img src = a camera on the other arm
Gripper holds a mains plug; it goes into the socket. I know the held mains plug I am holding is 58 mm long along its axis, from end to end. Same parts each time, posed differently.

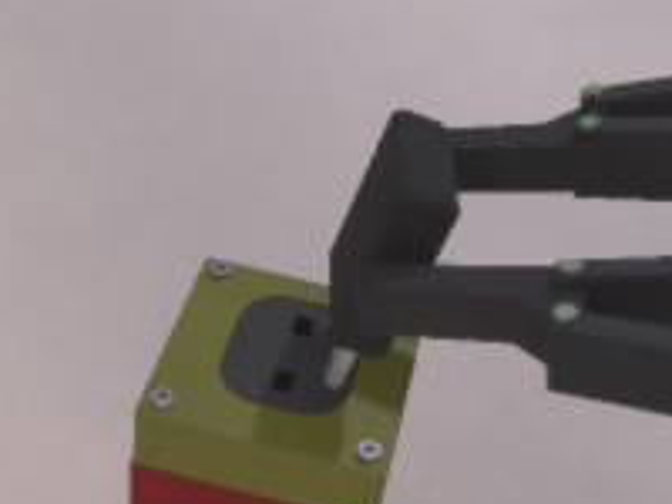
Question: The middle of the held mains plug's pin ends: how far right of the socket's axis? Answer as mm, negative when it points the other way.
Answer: 10
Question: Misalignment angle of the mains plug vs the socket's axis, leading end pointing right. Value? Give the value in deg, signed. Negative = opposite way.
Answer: -12
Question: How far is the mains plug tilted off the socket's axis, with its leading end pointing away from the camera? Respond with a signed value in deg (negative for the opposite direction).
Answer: -8
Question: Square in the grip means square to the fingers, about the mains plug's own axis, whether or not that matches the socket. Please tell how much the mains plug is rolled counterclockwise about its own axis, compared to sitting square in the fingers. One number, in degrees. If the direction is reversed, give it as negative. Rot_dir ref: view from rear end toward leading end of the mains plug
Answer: 9
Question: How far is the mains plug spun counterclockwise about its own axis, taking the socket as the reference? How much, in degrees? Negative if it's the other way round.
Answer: 10
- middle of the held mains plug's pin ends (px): [331, 354]
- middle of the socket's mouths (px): [293, 352]
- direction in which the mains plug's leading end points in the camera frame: [-0.32, 0.67, 0.67]

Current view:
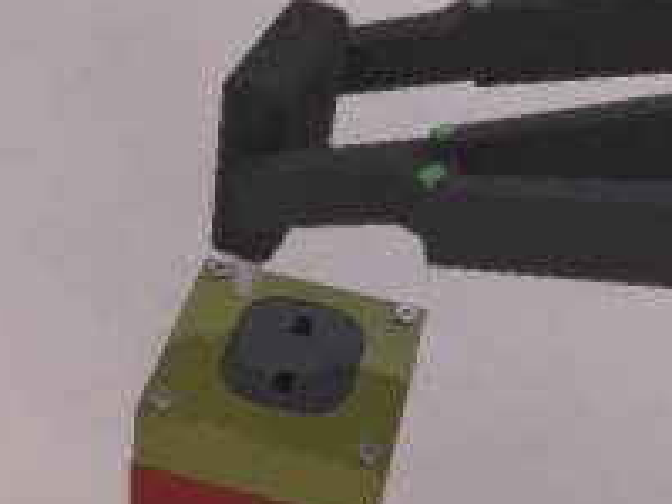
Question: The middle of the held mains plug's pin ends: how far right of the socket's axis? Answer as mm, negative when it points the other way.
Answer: -11
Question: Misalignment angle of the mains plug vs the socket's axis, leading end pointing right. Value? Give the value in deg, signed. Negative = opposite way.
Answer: 0
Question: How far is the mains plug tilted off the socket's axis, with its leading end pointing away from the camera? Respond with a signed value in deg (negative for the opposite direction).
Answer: 0
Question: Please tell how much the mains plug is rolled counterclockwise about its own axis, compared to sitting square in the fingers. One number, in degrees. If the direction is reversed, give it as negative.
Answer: -7
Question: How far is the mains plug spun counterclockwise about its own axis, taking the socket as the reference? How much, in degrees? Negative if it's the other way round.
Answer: -7
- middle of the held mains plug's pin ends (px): [263, 263]
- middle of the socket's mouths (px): [293, 352]
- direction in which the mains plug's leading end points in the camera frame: [-0.09, 0.63, 0.78]

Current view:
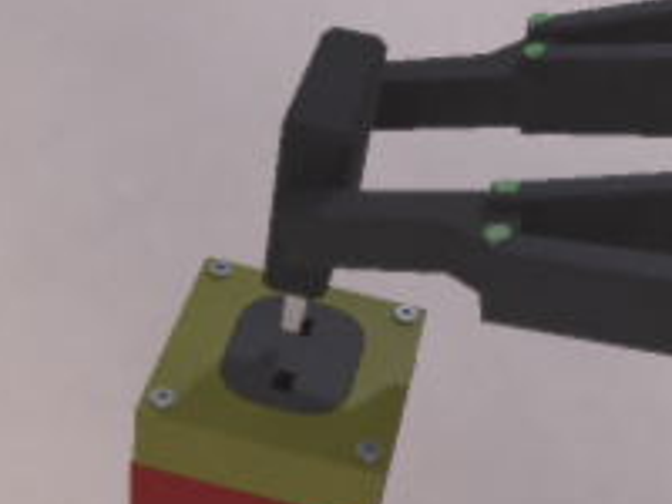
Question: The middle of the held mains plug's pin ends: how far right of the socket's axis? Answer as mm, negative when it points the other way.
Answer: 0
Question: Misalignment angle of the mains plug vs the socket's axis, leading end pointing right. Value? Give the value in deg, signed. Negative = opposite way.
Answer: 0
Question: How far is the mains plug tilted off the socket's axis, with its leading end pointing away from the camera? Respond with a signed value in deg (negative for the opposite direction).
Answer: 0
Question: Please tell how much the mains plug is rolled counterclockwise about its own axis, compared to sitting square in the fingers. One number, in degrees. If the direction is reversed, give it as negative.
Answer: 0
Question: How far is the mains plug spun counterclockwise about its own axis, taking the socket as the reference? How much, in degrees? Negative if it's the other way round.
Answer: 0
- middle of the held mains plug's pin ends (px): [302, 295]
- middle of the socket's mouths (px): [293, 352]
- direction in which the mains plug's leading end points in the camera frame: [-0.09, 0.63, 0.78]

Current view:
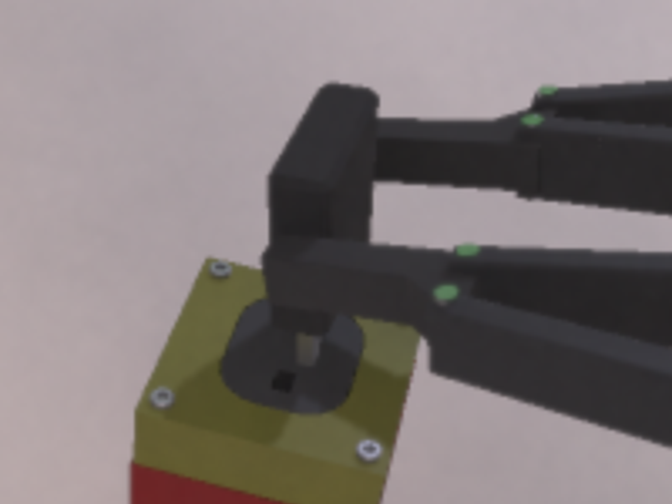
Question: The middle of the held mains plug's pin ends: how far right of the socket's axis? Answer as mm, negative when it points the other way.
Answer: 6
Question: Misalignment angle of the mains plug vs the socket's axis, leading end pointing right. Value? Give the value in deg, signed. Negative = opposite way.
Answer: 7
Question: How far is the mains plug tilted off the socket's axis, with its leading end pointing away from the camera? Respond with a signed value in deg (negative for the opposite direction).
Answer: -1
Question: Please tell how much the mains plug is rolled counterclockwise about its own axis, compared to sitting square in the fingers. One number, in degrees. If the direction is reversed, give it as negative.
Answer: 4
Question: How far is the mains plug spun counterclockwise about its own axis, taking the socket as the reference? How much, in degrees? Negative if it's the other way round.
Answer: -4
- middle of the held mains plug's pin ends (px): [321, 332]
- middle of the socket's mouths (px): [293, 352]
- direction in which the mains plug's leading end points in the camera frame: [0.03, 0.65, 0.76]

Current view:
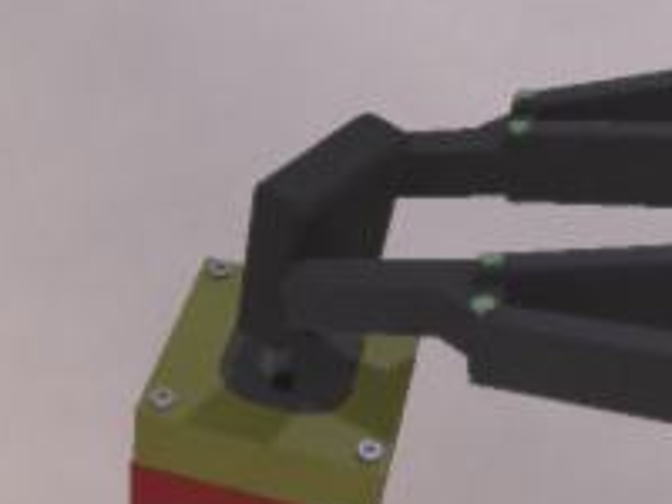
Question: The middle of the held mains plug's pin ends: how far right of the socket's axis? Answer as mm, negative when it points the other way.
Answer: 1
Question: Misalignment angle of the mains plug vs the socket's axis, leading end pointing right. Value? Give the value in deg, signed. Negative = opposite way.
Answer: -1
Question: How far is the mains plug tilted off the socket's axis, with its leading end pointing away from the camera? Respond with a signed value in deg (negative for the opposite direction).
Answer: 2
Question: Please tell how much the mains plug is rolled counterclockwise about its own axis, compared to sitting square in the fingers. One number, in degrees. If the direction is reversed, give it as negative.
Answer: -25
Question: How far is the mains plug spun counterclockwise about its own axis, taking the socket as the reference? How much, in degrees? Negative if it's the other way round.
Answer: -25
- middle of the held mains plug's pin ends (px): [299, 346]
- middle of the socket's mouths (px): [293, 352]
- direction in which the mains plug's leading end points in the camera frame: [-0.10, 0.60, 0.80]

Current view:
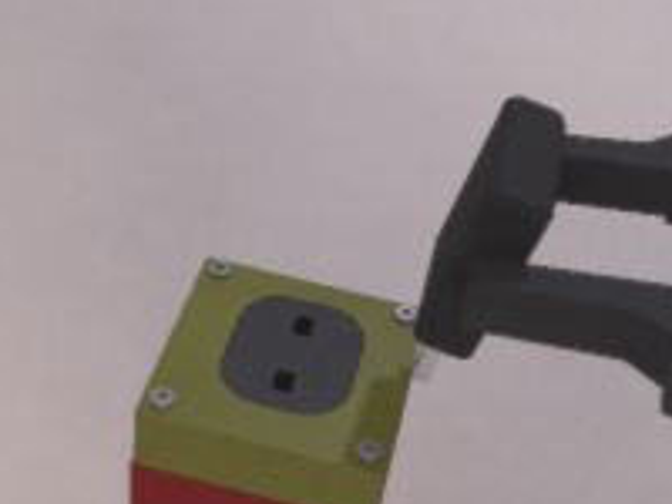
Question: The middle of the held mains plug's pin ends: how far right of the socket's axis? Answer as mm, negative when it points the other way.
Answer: 32
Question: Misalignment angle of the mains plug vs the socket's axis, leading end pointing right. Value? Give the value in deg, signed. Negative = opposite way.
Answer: -10
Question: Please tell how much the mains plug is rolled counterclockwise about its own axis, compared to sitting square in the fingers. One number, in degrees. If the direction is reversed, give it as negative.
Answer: 0
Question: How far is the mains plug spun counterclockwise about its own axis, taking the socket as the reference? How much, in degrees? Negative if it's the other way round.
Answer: 0
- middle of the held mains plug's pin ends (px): [426, 345]
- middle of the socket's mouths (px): [293, 352]
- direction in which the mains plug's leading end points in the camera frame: [-0.26, 0.59, 0.76]

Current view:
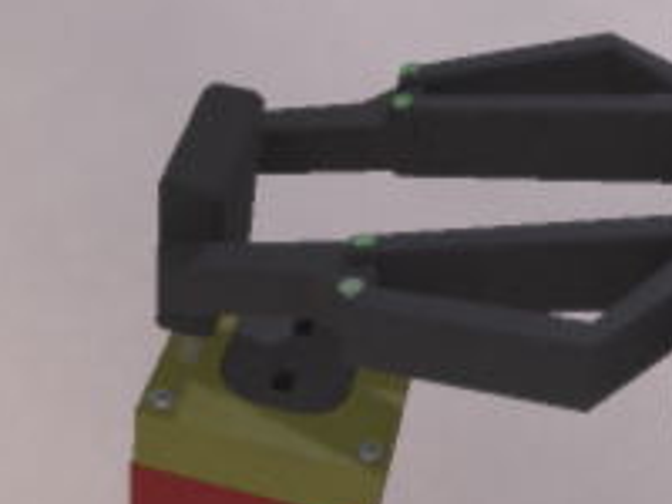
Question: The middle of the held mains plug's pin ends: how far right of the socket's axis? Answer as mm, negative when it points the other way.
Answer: -25
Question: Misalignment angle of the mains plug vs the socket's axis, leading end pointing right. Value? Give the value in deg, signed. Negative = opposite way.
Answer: 0
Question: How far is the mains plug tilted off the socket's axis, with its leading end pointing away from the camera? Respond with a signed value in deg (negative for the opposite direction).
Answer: 1
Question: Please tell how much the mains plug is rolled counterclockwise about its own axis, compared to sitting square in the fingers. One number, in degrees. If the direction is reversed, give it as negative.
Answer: 0
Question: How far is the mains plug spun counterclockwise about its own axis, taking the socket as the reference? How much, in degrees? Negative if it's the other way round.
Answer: 2
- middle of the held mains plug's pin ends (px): [201, 328]
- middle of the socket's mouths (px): [293, 352]
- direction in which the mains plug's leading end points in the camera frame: [-0.09, 0.61, 0.79]

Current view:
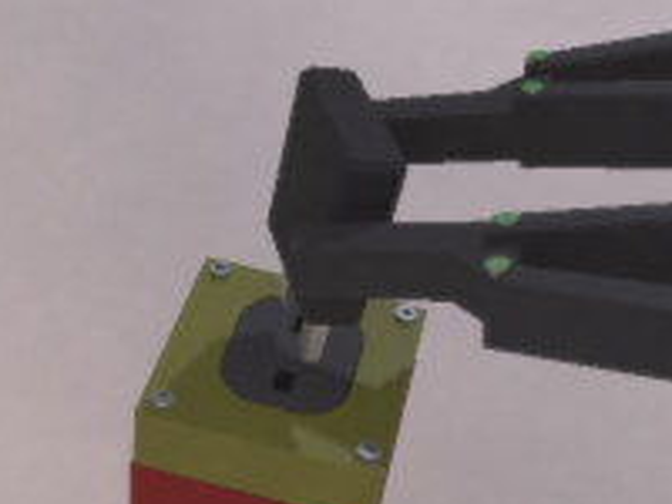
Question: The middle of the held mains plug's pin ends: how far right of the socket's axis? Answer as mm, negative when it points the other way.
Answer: 0
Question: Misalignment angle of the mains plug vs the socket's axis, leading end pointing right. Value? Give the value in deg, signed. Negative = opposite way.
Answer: -4
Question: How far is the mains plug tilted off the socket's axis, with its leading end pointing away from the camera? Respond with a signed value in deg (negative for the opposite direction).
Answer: -5
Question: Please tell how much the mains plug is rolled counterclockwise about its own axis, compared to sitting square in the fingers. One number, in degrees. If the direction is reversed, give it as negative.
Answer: 26
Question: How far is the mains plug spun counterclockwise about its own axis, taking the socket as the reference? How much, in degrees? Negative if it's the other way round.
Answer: 26
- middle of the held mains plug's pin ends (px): [297, 325]
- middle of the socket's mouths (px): [293, 352]
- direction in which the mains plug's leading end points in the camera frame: [-0.18, 0.67, 0.72]
